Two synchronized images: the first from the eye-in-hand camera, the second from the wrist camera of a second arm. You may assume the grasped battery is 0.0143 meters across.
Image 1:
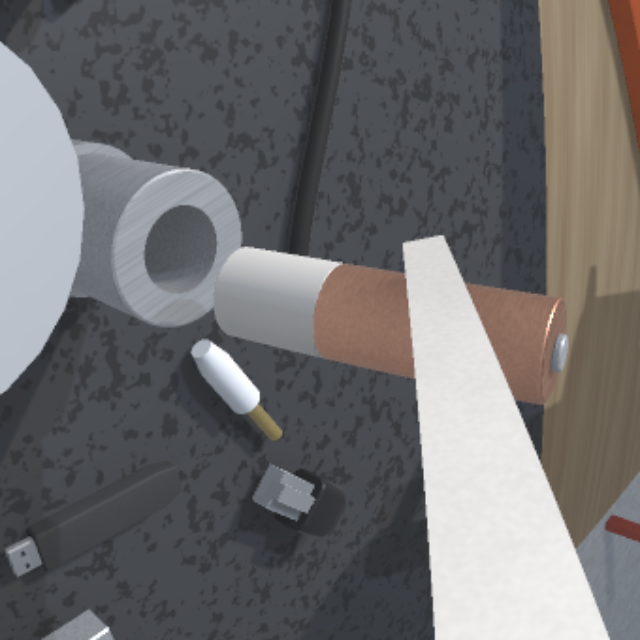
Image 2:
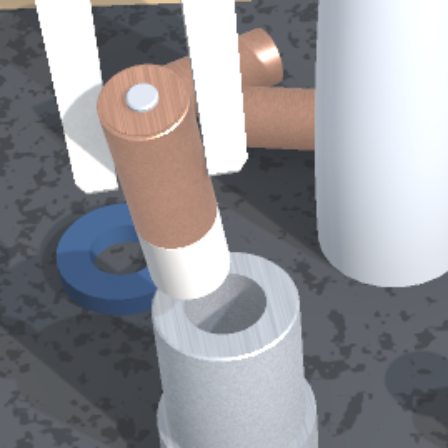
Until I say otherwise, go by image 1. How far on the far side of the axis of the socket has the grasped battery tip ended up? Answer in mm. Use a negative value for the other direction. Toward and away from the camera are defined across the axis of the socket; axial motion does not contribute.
4.2
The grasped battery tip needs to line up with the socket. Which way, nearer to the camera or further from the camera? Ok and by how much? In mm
nearer, 4.2 mm
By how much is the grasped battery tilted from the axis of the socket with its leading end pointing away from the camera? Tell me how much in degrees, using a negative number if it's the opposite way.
-12.9
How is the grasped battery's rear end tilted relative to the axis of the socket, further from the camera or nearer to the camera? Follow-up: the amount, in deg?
further, 12.9°
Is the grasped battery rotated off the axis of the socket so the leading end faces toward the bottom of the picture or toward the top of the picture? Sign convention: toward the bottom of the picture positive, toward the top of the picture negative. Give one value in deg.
5.1
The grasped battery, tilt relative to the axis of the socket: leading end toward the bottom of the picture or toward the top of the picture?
down
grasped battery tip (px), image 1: [239, 291]
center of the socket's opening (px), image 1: [181, 249]
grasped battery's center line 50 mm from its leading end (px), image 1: [555, 352]
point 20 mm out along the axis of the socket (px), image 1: [262, 274]
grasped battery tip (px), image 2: [190, 265]
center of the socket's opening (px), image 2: [225, 303]
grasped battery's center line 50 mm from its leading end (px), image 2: [142, 100]
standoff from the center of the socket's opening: 11.8 mm
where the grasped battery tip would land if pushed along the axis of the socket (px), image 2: [195, 310]
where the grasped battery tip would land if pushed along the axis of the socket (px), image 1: [193, 275]
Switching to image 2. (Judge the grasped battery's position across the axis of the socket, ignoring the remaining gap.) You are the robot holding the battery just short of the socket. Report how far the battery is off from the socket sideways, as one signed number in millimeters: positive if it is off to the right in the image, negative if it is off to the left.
-5.4 mm
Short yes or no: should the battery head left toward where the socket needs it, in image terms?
No
